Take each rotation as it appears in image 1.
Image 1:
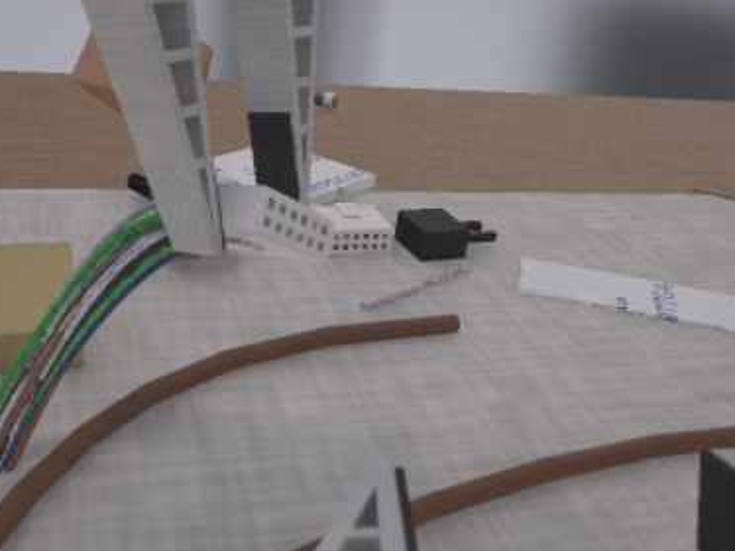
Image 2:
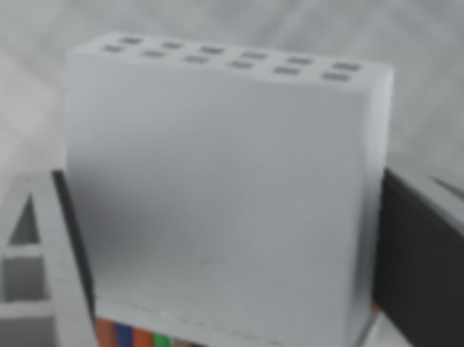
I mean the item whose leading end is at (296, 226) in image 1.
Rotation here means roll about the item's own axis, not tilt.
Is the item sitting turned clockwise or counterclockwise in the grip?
clockwise
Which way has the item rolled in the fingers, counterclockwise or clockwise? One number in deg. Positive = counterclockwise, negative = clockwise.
-31.7
